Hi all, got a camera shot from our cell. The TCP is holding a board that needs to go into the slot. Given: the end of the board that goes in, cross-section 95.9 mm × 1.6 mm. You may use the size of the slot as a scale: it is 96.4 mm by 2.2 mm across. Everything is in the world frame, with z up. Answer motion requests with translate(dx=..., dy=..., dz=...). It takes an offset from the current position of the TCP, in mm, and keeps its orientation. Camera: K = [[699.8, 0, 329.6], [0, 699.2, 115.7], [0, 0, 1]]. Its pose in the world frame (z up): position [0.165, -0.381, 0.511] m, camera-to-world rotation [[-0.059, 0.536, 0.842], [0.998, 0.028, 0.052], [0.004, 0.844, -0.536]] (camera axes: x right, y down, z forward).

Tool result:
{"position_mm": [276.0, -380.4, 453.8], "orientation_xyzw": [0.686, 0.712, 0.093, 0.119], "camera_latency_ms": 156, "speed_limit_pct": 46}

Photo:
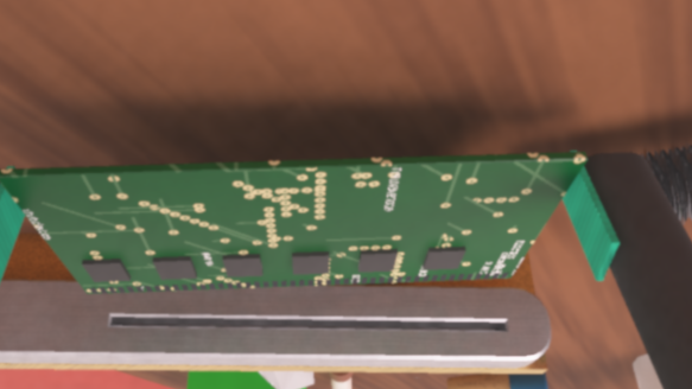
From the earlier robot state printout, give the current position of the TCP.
[276.0, -380.4, 453.8]
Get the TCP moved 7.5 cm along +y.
translate(dx=0.0, dy=75.0, dz=0.0)
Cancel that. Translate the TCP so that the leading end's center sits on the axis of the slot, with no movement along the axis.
translate(dx=0.0, dy=2.8, dz=4.4)
